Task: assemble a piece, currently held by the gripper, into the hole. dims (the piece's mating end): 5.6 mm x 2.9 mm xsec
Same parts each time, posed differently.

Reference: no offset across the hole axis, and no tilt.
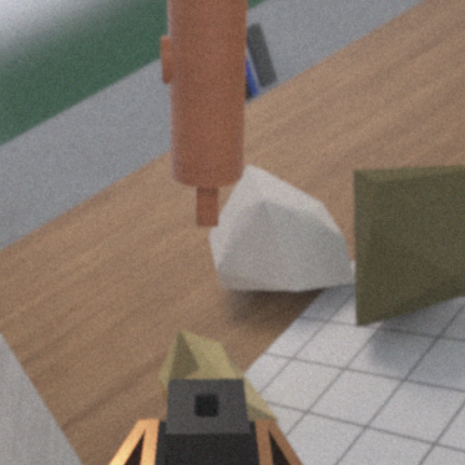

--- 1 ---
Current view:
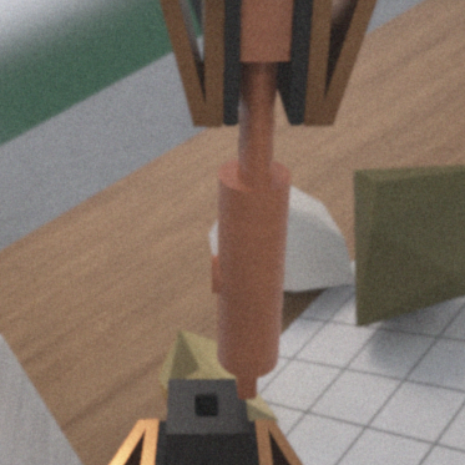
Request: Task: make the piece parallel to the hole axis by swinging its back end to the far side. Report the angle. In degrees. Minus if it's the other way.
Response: 5
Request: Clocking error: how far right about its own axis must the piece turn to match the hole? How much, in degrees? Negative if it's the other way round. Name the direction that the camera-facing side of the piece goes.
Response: 0
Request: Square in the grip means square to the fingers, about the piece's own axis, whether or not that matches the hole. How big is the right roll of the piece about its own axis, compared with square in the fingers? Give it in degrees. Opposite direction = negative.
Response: 0
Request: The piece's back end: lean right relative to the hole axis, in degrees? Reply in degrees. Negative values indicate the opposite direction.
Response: 0
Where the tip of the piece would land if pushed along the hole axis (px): [245, 402]
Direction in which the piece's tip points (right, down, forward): [0.00, 0.80, 0.60]
